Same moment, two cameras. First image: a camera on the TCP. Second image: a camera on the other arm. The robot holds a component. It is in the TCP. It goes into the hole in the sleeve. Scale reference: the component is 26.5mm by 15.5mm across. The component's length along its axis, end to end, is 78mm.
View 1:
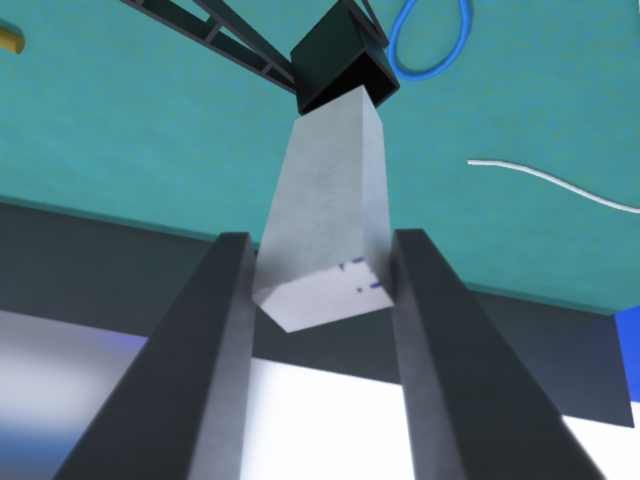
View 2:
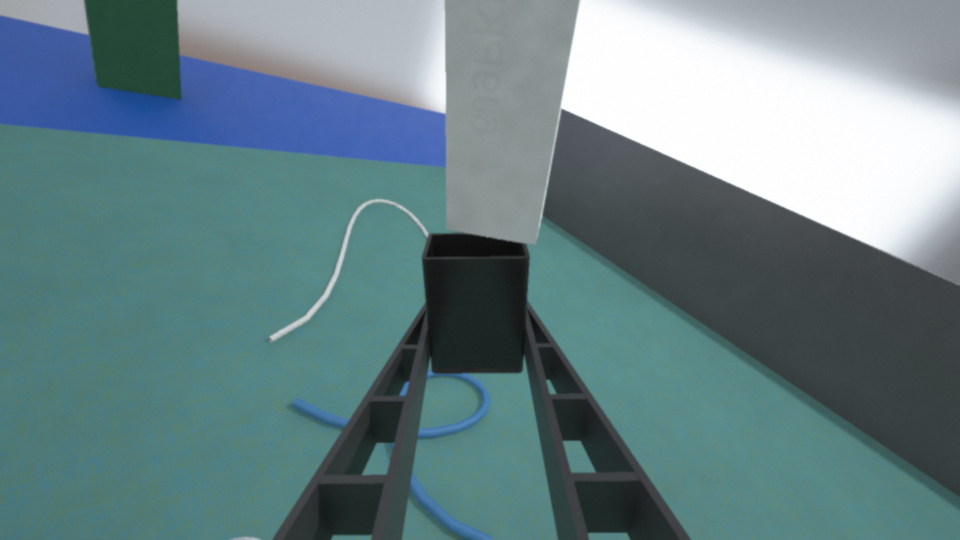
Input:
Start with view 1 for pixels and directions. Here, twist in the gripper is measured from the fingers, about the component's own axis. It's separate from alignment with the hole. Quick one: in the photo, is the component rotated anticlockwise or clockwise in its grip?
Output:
It's rotated anticlockwise in its grip.

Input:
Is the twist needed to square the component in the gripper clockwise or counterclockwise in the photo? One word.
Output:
clockwise

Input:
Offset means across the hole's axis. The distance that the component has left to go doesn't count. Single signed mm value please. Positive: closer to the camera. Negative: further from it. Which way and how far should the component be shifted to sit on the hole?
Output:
2.9

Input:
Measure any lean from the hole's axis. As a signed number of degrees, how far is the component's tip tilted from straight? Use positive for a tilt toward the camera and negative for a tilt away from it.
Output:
-10.1°

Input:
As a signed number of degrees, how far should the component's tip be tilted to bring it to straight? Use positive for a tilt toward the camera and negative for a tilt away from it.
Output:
+10.1°

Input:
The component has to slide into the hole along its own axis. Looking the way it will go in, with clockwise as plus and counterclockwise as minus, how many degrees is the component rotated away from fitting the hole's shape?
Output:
+13.4°

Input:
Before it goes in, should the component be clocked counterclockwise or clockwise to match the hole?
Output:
counterclockwise
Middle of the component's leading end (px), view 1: (338, 121)
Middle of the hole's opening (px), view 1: (348, 99)
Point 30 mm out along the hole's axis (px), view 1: (364, 152)
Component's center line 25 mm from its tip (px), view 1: (334, 160)
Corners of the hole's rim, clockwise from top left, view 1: (301, 111), (364, 50), (396, 87), (334, 139)
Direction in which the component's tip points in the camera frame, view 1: [0.08, -0.69, 0.72]
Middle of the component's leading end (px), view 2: (495, 223)
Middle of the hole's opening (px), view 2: (475, 244)
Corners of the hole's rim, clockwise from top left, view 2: (432, 234), (519, 233), (525, 256), (425, 257)
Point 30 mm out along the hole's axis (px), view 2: (474, 144)
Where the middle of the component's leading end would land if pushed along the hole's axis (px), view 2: (495, 244)
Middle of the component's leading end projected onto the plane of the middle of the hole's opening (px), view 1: (335, 110)
